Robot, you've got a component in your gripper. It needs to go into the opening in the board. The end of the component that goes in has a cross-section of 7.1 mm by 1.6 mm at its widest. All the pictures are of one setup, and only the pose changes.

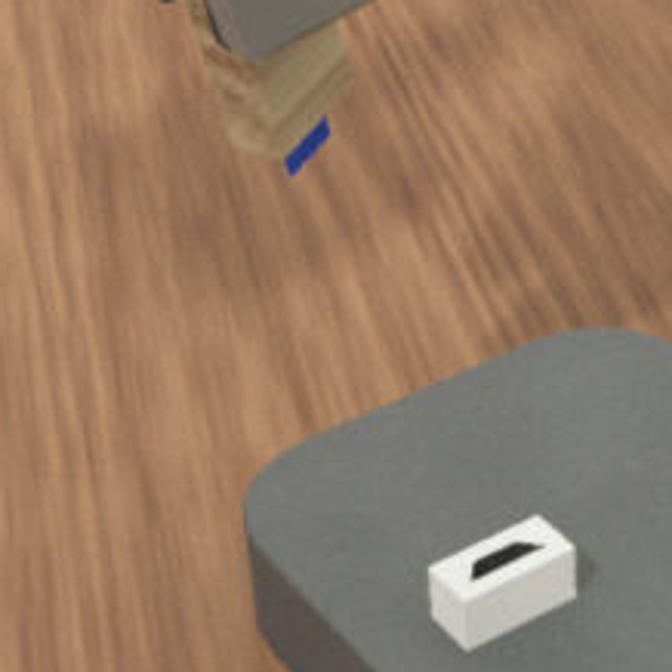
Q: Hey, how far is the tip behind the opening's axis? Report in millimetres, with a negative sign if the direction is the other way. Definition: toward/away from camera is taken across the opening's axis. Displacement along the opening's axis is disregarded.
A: +31.4

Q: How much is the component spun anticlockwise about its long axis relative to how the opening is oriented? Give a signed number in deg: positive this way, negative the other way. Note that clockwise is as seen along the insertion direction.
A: +24

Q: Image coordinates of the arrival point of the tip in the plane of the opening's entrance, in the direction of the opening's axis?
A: [326, 372]

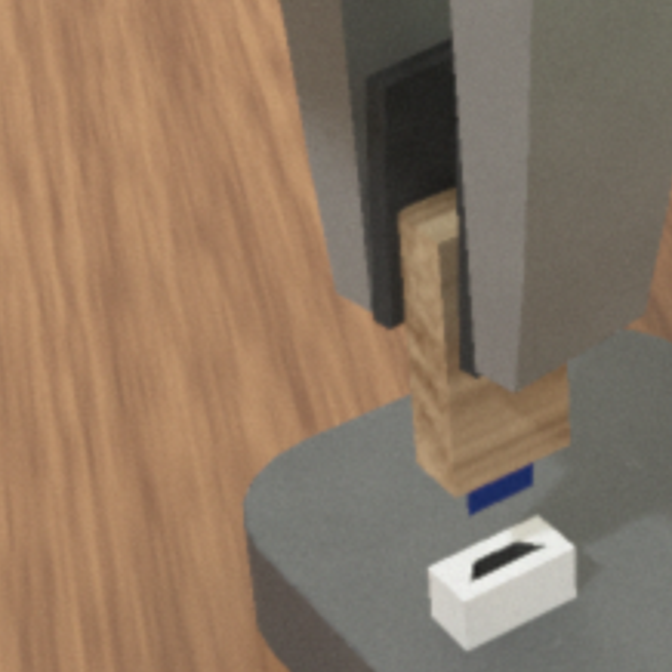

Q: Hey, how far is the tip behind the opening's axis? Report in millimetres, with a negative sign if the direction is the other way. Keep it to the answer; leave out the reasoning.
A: -0.2

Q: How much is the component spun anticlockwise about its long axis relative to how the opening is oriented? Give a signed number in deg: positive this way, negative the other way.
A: 0

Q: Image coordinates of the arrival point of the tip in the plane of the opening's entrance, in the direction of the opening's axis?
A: [499, 559]

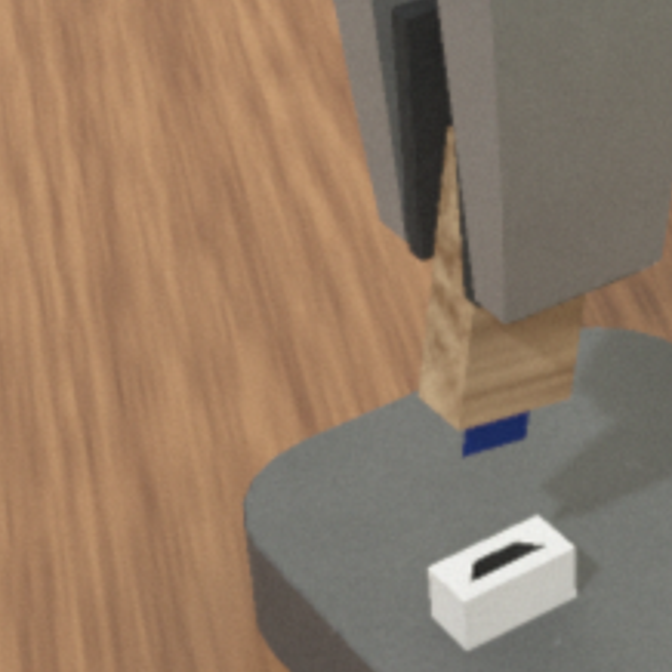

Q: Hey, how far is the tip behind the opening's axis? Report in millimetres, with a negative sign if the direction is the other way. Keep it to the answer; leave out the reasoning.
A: +2.1

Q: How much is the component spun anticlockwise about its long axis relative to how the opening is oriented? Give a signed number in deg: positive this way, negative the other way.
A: +1

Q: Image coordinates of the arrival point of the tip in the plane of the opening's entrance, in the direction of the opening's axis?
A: [494, 543]

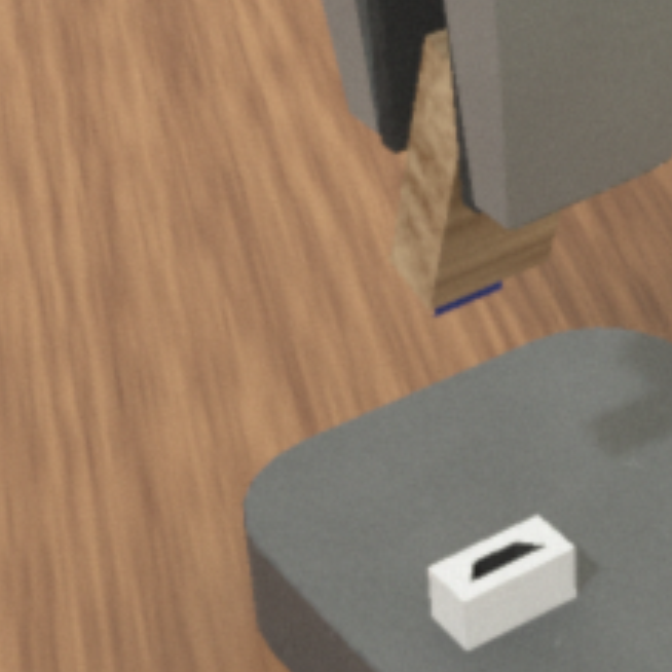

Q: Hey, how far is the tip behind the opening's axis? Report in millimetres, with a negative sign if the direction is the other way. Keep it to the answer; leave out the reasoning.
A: +4.1

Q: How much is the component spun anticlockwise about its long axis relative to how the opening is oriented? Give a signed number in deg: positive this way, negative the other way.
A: 0

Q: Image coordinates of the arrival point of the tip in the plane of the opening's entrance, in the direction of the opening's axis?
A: [476, 530]

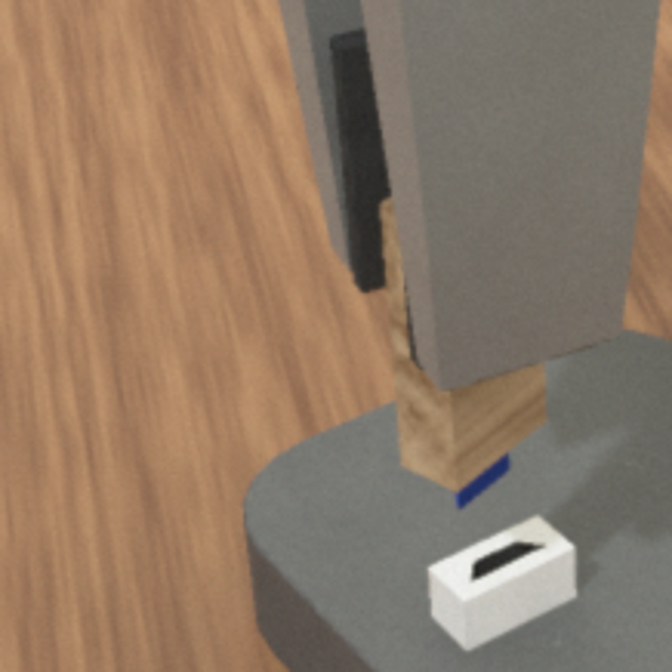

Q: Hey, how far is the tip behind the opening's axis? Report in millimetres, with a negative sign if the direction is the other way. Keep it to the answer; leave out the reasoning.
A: -3.7

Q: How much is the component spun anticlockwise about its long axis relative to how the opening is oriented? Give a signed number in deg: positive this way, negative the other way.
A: +16

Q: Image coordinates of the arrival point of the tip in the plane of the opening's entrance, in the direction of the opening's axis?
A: [483, 585]

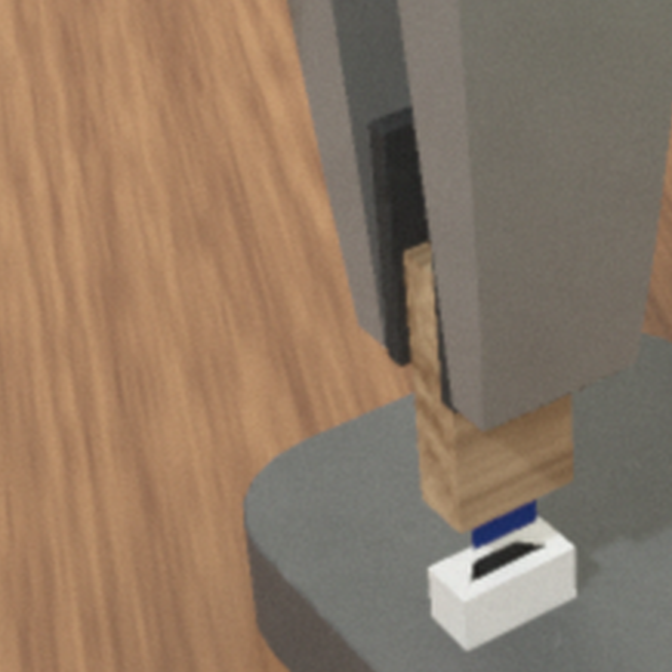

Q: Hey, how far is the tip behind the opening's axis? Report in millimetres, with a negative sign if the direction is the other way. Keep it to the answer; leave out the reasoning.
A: 0.0

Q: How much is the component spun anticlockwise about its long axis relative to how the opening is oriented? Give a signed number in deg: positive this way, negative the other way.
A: 0

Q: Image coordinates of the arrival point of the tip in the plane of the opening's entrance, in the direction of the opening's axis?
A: [501, 557]

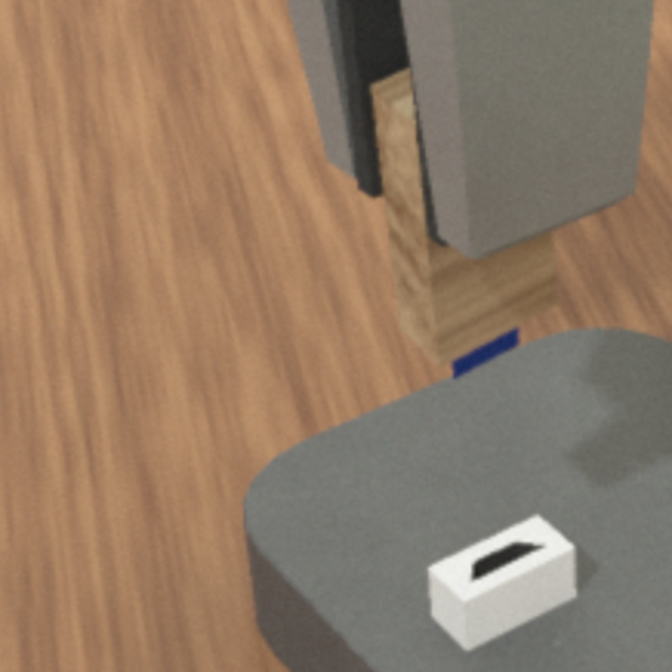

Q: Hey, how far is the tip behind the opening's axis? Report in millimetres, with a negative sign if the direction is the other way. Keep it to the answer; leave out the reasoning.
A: +2.0

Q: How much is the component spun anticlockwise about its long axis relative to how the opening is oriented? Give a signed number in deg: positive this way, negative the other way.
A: 0

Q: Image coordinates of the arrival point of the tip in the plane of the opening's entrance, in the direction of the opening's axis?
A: [492, 544]

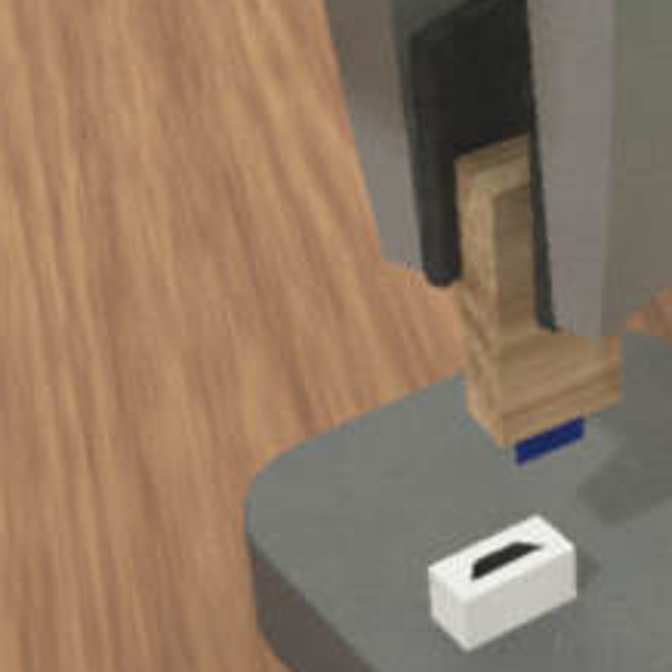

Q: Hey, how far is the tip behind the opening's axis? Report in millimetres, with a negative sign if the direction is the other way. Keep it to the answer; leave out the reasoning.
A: +2.1

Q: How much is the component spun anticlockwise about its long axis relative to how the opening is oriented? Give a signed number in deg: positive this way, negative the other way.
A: -4

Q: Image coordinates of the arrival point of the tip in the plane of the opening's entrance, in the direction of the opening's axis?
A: [548, 540]
